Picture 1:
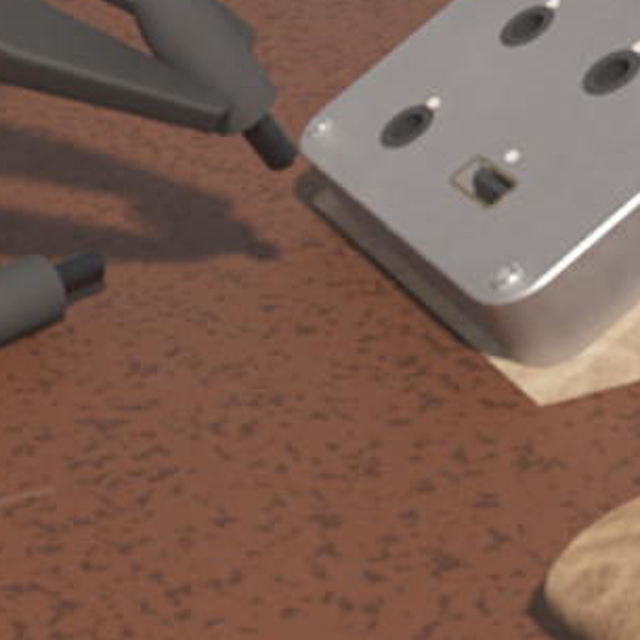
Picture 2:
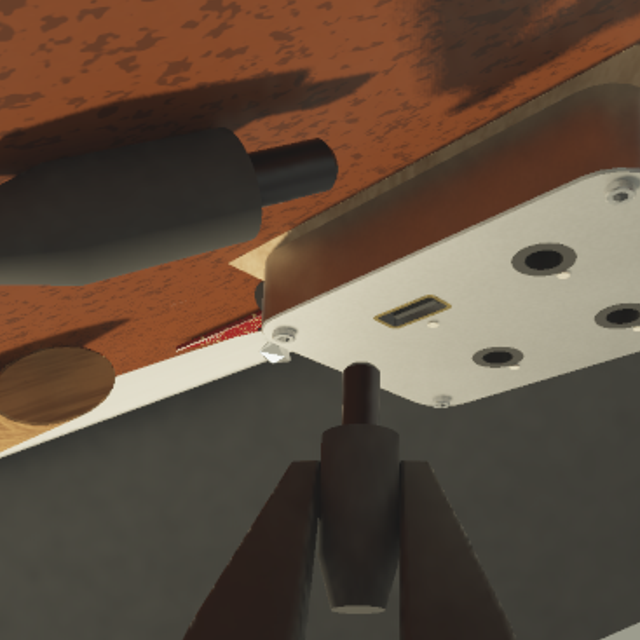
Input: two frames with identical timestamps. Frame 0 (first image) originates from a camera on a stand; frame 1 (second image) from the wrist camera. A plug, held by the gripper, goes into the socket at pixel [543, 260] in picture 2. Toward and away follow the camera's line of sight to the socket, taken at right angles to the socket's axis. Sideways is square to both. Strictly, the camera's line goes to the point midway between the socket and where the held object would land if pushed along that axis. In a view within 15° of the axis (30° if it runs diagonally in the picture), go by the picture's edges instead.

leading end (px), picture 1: (286, 161)
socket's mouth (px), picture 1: (407, 126)
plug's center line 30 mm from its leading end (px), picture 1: (170, 12)
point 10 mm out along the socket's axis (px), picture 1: (376, 82)
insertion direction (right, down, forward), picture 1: [0.48, 0.68, 0.56]
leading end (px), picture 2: (361, 366)
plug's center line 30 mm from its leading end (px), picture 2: (358, 569)
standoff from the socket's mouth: 0.0200 m
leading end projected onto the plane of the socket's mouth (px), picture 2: (363, 248)
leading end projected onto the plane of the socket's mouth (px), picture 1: (354, 252)

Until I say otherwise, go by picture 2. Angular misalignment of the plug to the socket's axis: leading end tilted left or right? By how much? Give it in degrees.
0 degrees

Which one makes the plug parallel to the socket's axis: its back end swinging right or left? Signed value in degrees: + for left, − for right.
0

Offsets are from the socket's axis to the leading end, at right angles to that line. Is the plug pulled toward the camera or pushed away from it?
pulled

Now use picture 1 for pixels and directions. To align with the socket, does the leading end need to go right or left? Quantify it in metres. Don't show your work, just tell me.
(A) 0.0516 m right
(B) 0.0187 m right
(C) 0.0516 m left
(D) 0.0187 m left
B

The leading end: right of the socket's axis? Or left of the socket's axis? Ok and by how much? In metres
left, 0.0187 m
